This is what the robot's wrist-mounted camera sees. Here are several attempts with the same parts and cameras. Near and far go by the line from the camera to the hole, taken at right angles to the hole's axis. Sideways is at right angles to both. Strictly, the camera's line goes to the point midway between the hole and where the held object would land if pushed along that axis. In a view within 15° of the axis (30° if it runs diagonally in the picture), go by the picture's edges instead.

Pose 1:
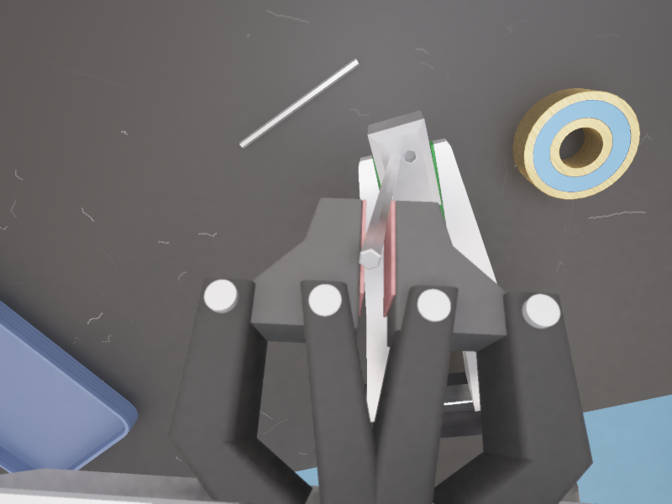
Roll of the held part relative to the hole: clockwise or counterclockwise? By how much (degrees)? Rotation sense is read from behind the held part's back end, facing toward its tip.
22 degrees clockwise

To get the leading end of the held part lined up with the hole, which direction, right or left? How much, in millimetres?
4 mm right

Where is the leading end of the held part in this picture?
(395, 157)

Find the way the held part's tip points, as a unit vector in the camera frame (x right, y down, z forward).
[0.18, -0.42, 0.89]

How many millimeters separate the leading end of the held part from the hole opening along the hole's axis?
0 mm

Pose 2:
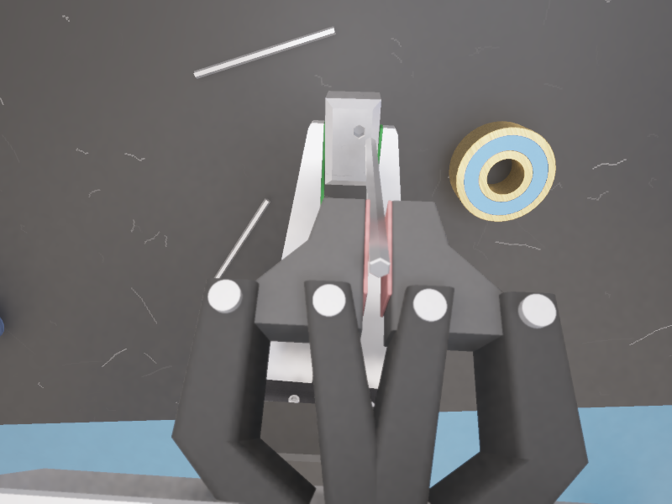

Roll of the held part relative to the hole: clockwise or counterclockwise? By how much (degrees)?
0 degrees

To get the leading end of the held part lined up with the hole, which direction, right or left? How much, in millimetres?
3 mm left

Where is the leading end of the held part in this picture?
(370, 142)

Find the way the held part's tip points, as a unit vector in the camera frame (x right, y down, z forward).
[0.05, -0.50, 0.86]

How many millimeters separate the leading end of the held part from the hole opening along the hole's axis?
Can't tell exactly when looking along the axis: about 0 to 13 mm. A side view would help.

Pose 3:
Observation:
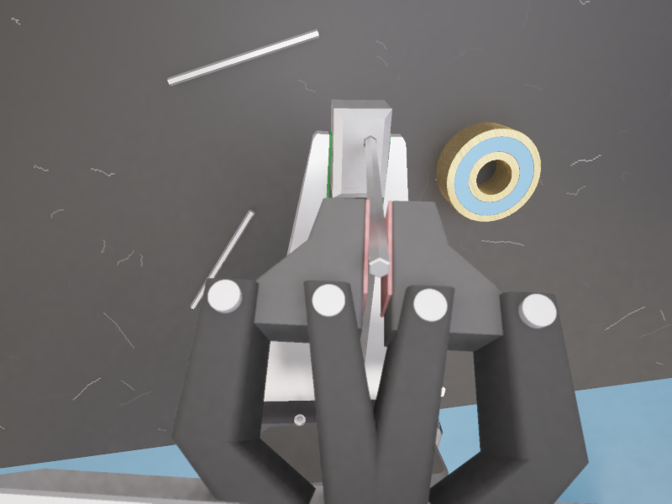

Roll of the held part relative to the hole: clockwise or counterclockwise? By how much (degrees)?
4 degrees counterclockwise

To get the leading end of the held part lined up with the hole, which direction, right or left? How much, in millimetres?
0 mm

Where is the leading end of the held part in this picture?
(370, 142)

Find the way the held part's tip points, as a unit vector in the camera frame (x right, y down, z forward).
[0.05, -0.50, 0.86]

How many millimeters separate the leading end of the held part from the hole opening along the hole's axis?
0 mm
